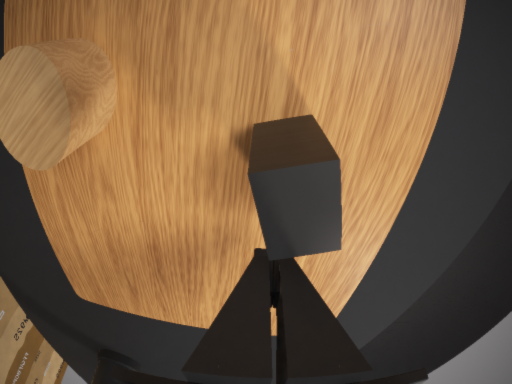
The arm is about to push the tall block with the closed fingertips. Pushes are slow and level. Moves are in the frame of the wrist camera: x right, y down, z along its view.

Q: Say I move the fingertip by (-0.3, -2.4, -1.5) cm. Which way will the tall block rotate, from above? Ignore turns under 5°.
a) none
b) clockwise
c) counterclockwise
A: b
